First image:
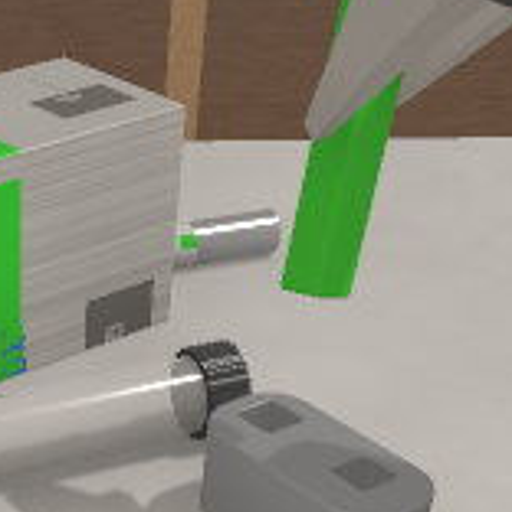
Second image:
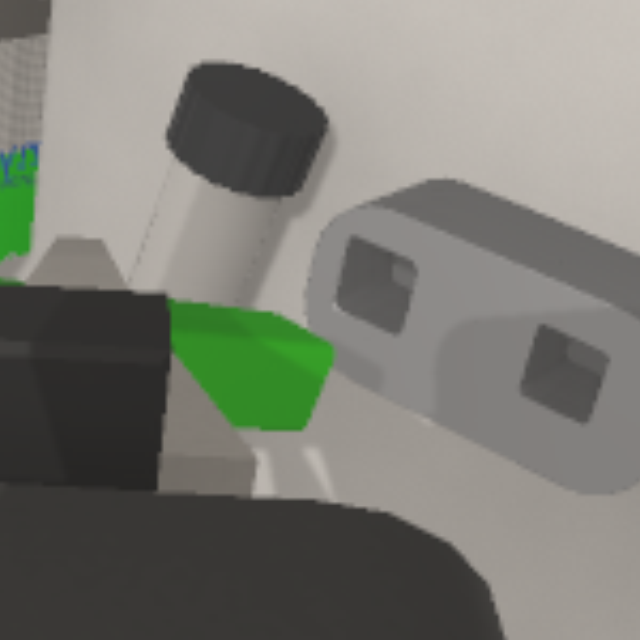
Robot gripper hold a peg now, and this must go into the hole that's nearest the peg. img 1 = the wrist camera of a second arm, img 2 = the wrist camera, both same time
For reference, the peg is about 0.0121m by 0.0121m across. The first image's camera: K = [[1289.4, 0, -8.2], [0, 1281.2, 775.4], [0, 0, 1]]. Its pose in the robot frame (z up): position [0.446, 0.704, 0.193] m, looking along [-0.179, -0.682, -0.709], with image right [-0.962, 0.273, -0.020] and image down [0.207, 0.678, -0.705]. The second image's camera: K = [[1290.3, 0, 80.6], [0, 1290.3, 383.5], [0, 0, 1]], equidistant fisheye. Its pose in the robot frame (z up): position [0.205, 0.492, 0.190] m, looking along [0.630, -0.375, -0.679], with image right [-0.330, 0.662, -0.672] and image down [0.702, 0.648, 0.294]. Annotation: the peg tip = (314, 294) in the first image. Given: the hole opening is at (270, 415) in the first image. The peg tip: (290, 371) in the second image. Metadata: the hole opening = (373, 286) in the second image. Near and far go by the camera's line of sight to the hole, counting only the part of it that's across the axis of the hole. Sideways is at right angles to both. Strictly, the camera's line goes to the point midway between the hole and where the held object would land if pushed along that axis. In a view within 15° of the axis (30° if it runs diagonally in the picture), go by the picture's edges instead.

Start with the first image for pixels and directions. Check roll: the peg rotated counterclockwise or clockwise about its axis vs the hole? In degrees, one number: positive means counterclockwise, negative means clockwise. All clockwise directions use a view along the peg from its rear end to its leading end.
0

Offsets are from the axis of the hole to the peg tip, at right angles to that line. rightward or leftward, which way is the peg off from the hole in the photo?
rightward

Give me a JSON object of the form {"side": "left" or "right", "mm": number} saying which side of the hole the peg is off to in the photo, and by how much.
{"side": "right", "mm": 5.8}

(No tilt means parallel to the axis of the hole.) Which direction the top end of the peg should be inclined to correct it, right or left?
It should be inclined to the left.

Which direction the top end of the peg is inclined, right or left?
It is inclined to the right.

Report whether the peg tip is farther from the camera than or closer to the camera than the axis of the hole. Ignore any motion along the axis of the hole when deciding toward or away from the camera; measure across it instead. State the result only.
Closer

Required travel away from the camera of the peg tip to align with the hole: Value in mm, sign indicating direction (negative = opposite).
5.2

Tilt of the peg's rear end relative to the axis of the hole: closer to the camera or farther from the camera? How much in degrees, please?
Farther, 19°

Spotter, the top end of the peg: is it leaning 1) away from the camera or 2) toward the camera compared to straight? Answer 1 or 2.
1
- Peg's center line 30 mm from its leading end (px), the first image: (346, 150)
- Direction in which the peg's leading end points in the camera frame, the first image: [-0.12, 0.88, 0.46]
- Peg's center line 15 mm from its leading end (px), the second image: (214, 365)
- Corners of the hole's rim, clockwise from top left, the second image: (348, 234), (417, 264), (398, 338), (331, 307)
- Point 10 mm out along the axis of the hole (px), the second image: (339, 302)
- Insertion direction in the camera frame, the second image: [0.67, -0.29, 0.68]
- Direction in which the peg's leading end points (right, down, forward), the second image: [0.73, 0.04, 0.68]
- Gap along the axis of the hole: 34.7 mm
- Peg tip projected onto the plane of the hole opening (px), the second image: (417, 305)
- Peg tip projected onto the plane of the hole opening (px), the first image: (292, 428)

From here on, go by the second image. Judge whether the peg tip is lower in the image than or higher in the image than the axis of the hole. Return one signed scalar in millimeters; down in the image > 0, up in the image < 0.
5.4
